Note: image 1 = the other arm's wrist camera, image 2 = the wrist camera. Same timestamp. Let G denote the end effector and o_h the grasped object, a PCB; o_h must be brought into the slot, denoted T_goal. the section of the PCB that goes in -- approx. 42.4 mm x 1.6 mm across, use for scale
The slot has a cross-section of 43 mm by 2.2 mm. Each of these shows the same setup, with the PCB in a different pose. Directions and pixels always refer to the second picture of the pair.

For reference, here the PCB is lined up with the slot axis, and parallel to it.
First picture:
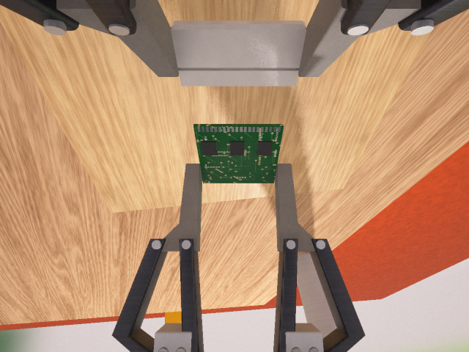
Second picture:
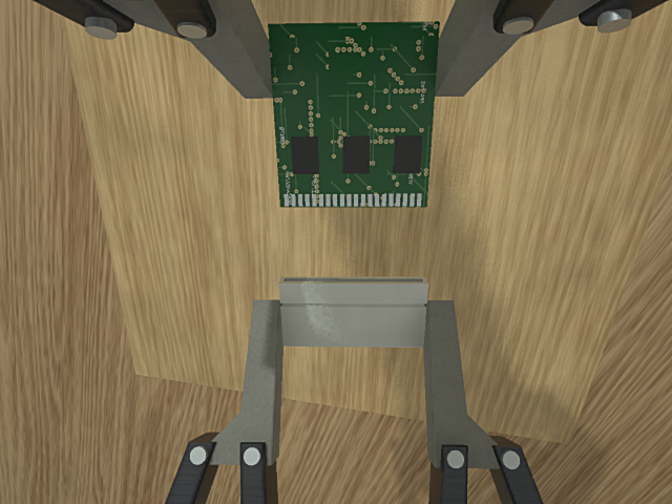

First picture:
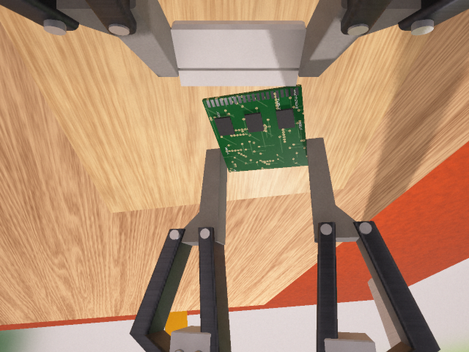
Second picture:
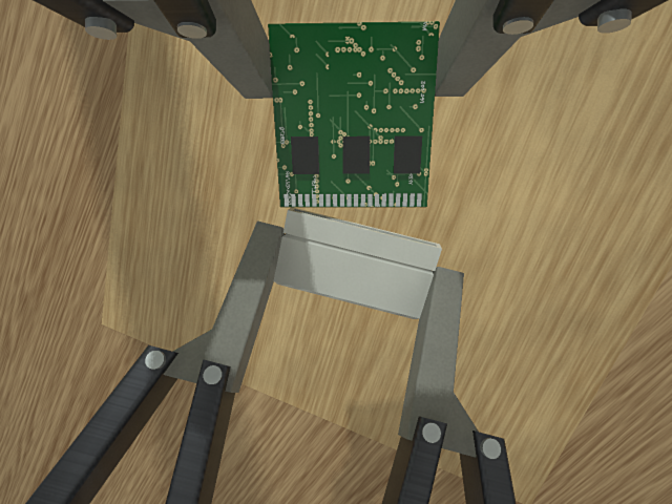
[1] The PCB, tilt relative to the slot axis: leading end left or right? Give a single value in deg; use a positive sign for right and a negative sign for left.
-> 13
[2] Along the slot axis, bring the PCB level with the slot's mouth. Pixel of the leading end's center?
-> (349, 223)
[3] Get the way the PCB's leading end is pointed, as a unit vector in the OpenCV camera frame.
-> [0.01, 0.93, 0.37]

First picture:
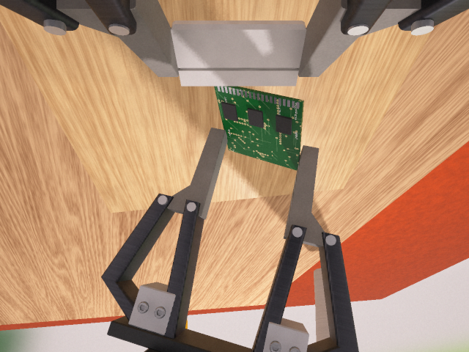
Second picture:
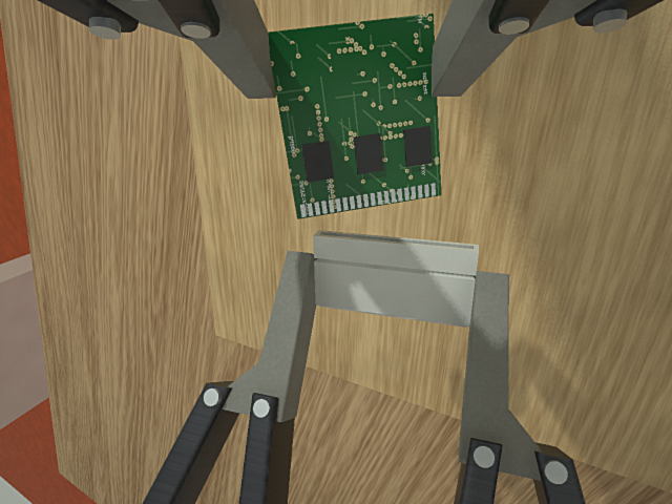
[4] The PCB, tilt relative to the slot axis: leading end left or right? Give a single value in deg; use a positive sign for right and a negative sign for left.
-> 7
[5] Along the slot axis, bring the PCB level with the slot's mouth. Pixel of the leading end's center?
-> (369, 232)
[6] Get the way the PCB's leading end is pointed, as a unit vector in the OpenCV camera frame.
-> [0.12, 0.93, 0.34]

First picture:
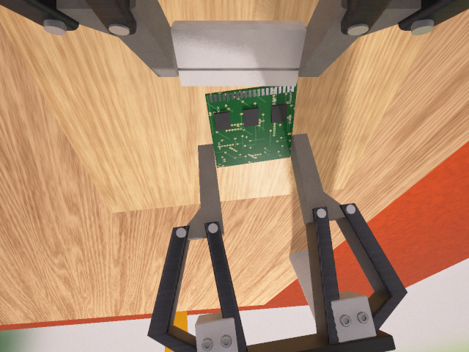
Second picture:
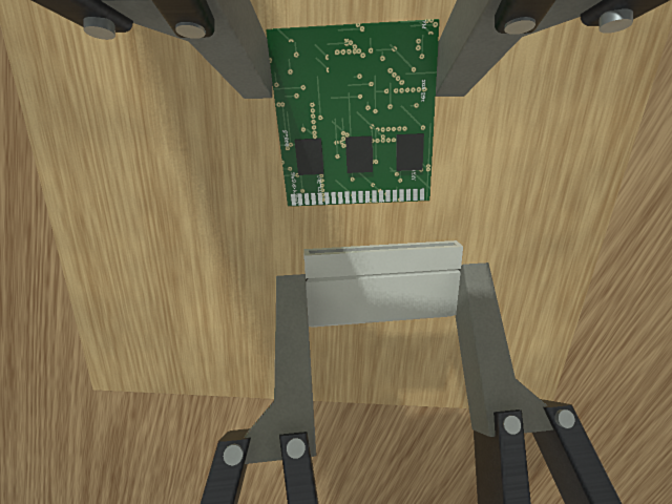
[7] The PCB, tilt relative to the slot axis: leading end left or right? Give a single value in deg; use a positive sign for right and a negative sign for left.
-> 2
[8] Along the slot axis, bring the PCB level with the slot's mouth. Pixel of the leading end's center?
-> (358, 236)
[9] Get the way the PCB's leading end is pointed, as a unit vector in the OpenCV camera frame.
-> [0.05, 0.88, 0.48]

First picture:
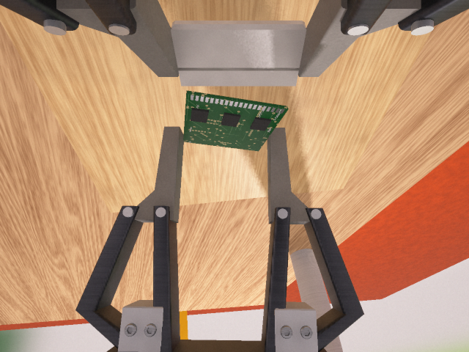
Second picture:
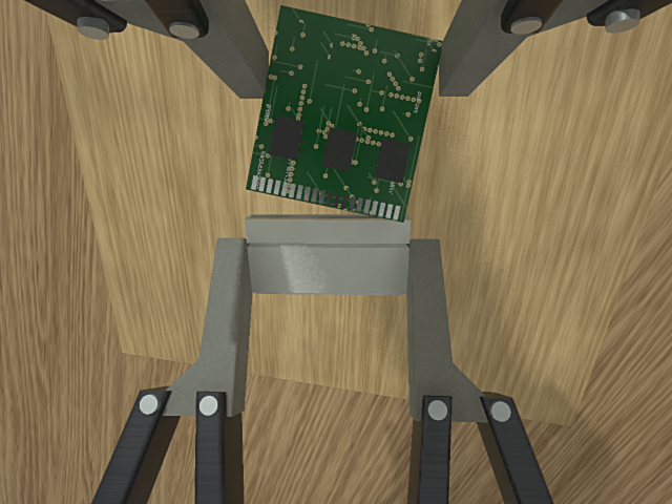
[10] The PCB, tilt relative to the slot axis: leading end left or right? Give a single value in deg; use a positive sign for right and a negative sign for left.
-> -13
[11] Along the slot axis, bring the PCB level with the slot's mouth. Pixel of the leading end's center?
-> (325, 223)
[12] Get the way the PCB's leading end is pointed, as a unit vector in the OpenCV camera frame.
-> [-0.21, 0.98, 0.08]
